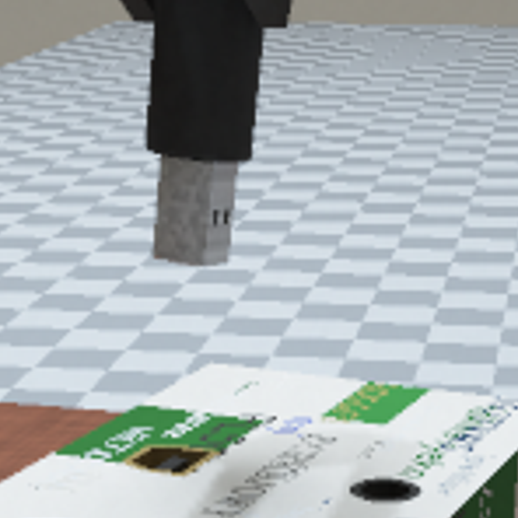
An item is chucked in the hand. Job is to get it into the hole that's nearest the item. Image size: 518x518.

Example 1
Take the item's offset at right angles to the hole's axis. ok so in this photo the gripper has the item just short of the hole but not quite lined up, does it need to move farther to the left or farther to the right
farther to the left
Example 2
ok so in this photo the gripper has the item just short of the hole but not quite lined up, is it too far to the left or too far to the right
too far to the right
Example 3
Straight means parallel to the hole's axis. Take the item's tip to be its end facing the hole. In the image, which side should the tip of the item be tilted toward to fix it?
Right
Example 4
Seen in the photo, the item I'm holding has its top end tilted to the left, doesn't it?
No
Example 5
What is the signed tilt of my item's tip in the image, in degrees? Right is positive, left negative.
-7°
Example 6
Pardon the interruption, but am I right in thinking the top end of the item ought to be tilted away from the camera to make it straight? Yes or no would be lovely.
No
